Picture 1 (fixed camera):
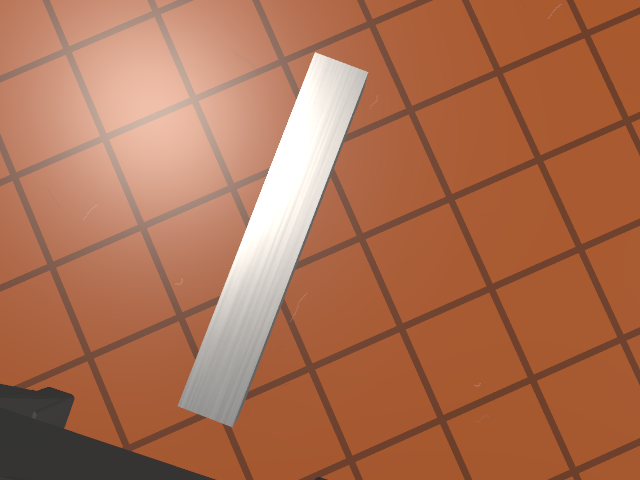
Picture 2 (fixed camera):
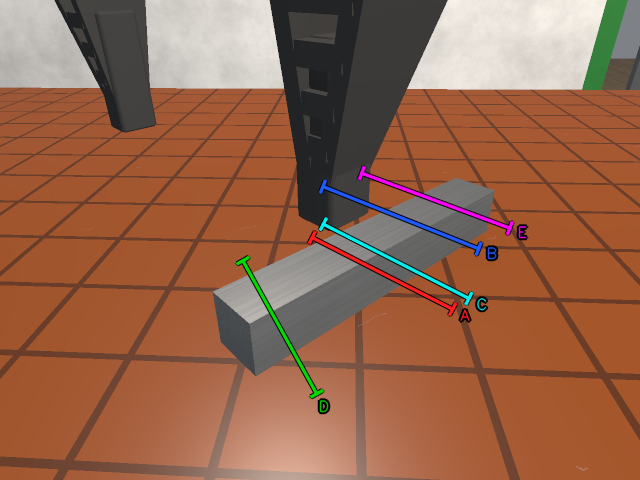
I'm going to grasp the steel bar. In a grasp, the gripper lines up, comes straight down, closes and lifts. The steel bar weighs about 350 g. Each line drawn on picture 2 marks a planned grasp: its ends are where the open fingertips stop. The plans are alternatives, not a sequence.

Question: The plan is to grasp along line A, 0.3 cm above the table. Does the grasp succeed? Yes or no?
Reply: Yes

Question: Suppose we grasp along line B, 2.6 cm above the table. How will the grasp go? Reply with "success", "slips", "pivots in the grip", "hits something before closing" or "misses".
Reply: misses

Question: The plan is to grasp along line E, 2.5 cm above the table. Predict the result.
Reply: The fingers miss it, and close on air.

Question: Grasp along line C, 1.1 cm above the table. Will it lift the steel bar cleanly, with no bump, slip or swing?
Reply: Yes
